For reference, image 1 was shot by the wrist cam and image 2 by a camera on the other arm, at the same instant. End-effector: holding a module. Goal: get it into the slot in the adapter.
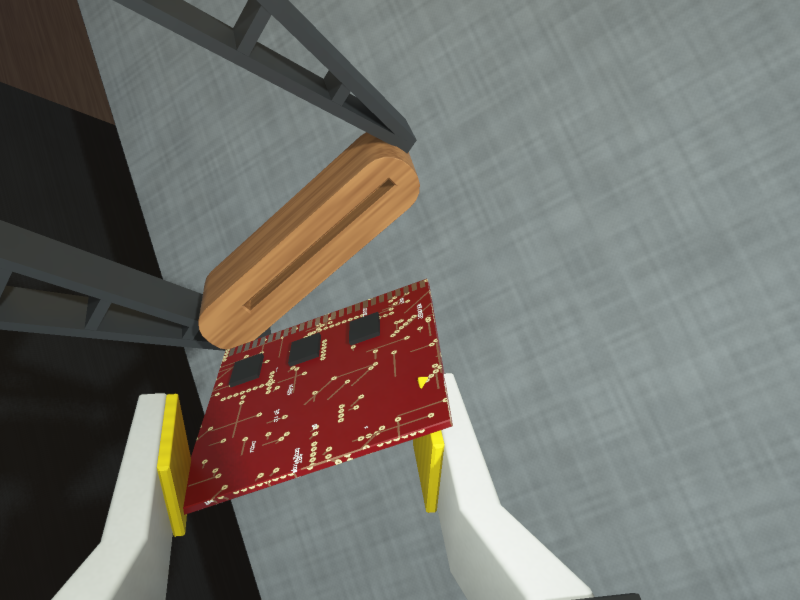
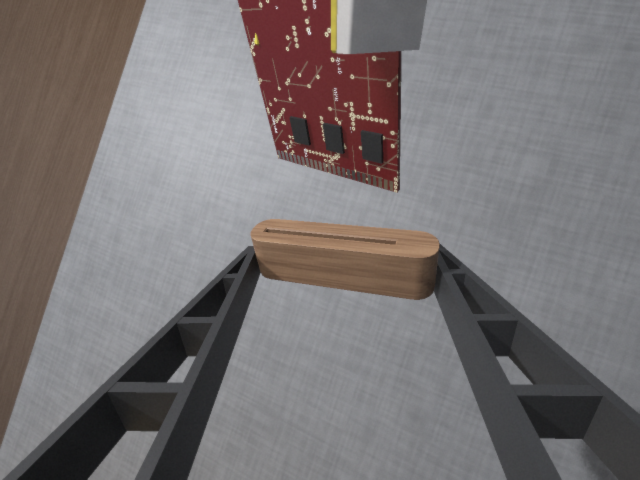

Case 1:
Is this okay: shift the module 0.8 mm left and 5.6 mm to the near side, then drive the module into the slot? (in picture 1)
Not yet. Tilt the module's back end 5° right and 6° to the far side, pivoting on its leading end. Roll it 21° counterclockwise, as seen from its back end. Then make that move, and slide it straight in.

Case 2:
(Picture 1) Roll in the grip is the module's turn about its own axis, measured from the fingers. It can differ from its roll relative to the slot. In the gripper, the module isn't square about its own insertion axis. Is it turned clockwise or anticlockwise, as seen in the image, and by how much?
anticlockwise, 21°
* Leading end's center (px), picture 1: (325, 317)
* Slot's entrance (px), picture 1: (316, 248)
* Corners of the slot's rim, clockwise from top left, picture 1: (243, 306), (388, 179), (395, 185), (250, 311)
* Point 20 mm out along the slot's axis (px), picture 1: (320, 288)
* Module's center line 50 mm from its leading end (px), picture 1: (312, 449)
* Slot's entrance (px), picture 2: (326, 235)
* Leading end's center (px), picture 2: (332, 172)
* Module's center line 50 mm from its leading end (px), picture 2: (308, 5)
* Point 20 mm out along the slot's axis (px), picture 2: (321, 188)
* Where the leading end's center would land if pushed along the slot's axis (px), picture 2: (337, 229)
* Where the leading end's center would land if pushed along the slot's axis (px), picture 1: (321, 266)
